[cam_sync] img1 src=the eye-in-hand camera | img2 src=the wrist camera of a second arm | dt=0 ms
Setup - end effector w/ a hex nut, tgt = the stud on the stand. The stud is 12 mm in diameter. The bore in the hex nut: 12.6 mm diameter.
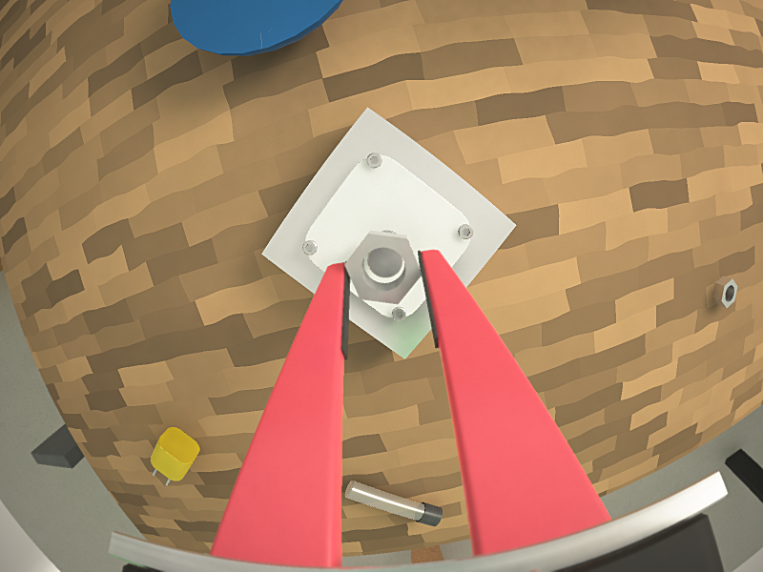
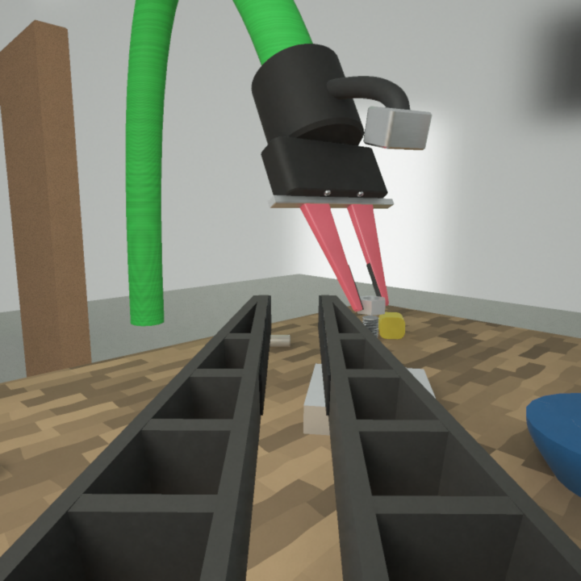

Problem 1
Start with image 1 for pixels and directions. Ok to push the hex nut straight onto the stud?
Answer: Yes. It's lined up and straight, so slide it straight on.
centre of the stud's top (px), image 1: [385, 260]
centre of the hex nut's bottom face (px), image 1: [384, 263]
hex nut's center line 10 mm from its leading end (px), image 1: [383, 269]
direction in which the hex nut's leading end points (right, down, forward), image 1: [0.03, -0.24, 0.97]
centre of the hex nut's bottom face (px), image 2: [370, 312]
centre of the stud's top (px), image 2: [370, 317]
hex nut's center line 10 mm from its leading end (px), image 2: [371, 298]
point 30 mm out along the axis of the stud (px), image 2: [371, 276]
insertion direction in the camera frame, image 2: [0.00, 0.99, 0.17]
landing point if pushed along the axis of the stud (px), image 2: [370, 317]
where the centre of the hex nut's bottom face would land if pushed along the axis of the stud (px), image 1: [384, 261]
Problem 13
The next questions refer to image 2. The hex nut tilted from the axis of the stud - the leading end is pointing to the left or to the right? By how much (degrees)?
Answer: 0°
